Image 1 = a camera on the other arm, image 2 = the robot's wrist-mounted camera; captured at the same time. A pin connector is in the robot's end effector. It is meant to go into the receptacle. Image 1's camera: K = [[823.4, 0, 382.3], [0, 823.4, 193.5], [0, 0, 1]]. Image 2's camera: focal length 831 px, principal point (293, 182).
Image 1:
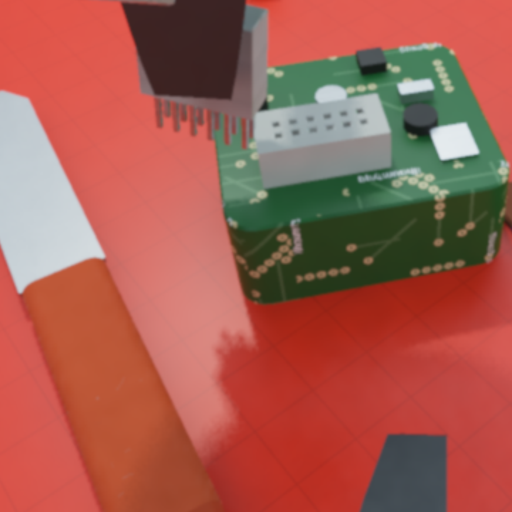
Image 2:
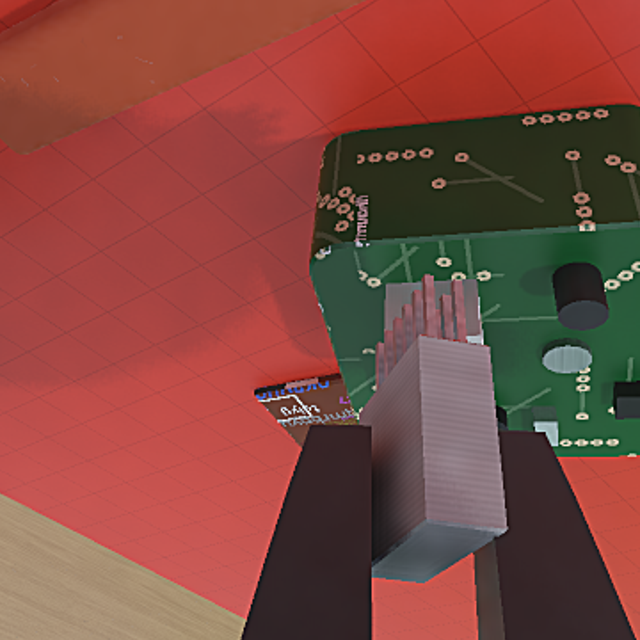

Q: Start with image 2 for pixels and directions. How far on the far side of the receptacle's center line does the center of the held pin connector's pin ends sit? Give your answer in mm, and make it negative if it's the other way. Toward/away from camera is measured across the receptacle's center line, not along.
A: -22.3
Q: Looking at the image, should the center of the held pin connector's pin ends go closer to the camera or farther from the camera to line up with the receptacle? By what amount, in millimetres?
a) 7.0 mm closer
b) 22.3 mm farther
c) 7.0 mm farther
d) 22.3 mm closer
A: b
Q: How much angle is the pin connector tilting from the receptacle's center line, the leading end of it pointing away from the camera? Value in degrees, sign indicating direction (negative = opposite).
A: -8
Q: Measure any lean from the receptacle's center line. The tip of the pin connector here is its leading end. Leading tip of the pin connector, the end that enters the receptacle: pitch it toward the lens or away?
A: Away
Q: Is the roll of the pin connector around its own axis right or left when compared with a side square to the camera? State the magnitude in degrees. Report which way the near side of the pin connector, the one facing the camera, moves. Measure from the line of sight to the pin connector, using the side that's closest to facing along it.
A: 21° right
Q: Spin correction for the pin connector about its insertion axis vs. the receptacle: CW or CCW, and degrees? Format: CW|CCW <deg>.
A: CCW 26
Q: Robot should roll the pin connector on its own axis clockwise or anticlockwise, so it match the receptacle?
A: anticlockwise
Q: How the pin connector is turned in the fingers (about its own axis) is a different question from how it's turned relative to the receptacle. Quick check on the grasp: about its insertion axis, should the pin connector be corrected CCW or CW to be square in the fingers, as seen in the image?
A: CCW
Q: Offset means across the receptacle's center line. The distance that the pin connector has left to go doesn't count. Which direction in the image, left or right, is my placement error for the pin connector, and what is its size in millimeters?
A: Left, 3.2 mm
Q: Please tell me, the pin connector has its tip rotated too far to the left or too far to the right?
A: Too far to the left.
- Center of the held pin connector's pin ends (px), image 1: (205, 131)
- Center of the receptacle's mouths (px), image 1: (319, 122)
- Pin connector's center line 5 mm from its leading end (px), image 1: (205, 111)
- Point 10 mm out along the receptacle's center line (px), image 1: (315, 83)
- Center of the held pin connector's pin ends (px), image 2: (416, 315)
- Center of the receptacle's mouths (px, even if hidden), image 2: (441, 392)
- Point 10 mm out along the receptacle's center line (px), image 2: (443, 457)
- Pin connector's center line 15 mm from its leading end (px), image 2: (420, 433)
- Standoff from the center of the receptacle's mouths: 3.2 mm
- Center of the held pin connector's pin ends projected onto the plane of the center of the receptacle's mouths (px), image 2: (416, 294)
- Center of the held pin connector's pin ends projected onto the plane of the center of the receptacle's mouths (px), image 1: (208, 143)
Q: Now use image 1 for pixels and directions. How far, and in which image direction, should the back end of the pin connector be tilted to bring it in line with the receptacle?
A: 8° to the left
